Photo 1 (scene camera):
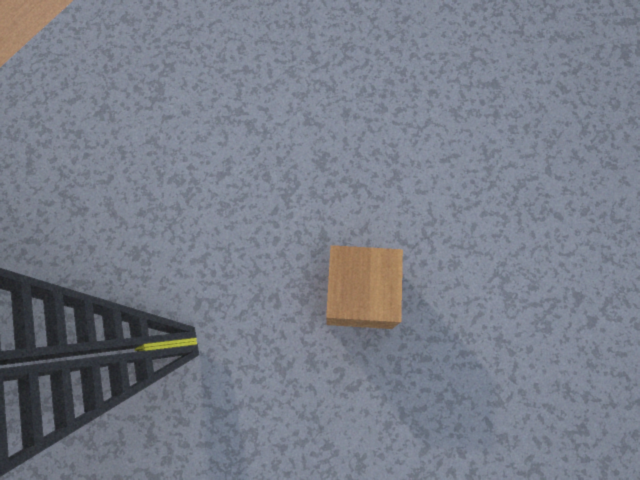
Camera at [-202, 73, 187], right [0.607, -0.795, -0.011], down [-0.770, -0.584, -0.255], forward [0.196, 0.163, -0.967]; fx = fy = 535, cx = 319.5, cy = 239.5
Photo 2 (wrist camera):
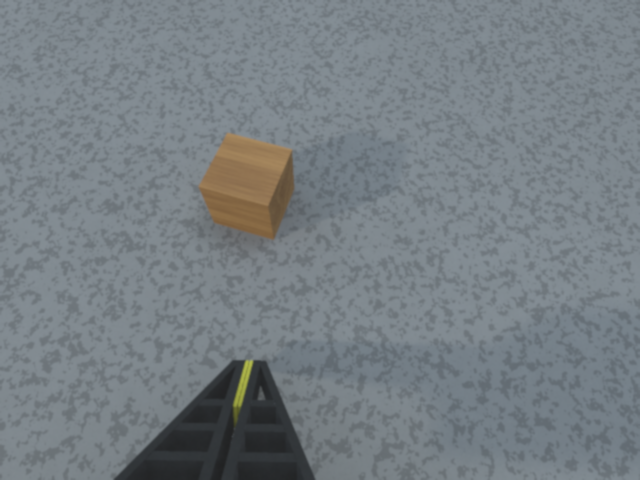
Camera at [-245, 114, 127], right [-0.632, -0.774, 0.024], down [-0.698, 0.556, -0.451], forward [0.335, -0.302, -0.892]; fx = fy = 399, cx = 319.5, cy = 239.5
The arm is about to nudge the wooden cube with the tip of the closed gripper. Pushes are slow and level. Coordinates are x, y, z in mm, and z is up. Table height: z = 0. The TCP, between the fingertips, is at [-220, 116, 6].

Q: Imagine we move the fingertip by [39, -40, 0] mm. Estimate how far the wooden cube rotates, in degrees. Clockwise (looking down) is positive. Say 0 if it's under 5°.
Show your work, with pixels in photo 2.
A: The push goes from [249, 370] to [280, 206].
In photo 2, it goes mostly up.
The center of mass is at [251, 187]. Projected to the push's height, it's at [253, 196].
The push's line passes right of the center of mass.
Pushing up, right of the center of mass, turns it counterclockwise.
Answer: -29

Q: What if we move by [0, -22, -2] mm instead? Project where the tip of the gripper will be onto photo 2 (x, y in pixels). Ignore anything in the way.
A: [308, 325]

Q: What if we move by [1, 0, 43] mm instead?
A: [218, 331]
